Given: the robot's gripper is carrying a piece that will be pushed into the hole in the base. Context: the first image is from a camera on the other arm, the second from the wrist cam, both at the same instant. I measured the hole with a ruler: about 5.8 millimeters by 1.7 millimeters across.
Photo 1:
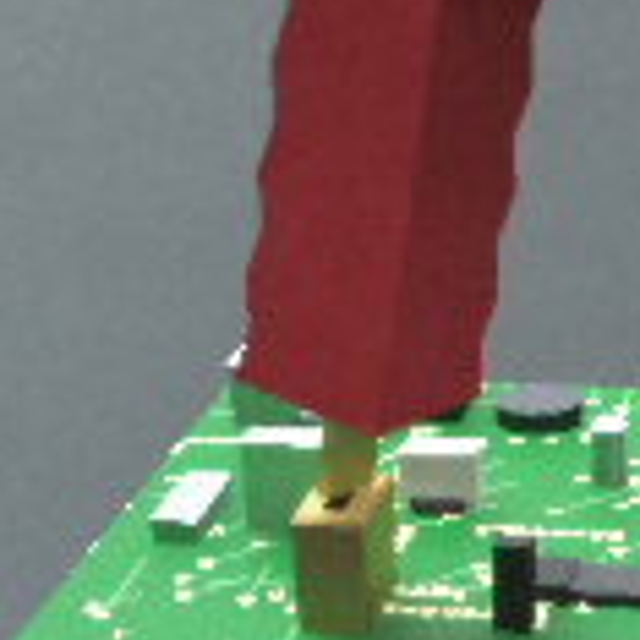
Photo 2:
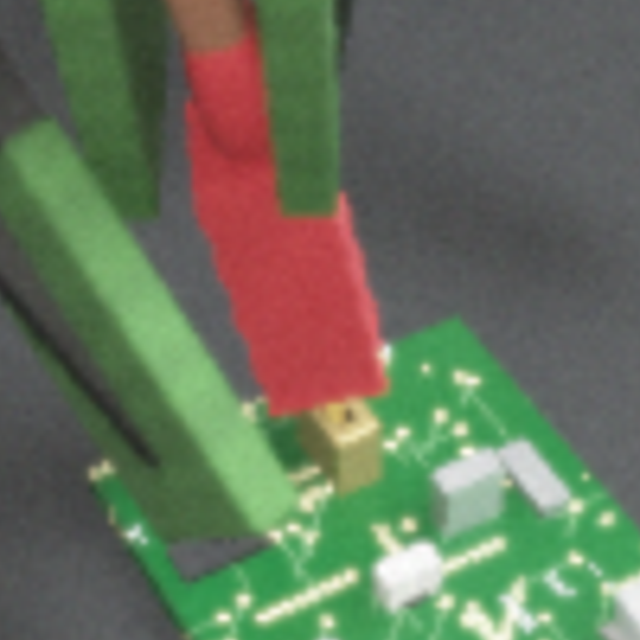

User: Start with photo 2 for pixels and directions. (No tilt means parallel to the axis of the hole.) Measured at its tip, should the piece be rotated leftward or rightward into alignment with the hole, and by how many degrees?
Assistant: Leftward, 9.4°
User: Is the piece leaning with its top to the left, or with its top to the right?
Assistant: Top to the left
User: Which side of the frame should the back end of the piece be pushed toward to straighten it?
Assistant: Right
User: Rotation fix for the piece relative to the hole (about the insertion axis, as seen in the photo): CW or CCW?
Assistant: CCW
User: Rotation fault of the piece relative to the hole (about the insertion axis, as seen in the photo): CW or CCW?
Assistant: CW
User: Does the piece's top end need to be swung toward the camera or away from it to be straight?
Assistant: The top end needs to be swung away from the camera.
